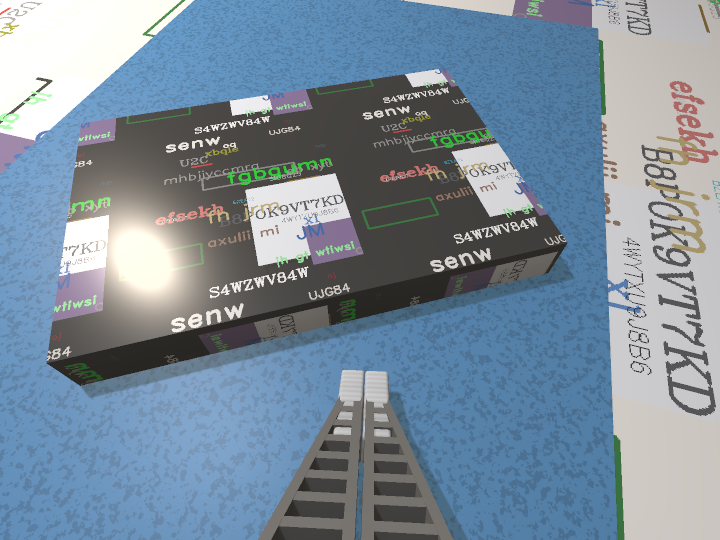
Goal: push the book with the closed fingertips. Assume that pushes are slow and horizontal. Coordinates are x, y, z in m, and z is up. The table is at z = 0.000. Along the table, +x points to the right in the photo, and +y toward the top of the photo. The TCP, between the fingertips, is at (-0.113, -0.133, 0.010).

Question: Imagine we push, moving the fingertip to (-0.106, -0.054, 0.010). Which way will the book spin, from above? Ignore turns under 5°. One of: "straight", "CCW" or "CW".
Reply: CCW
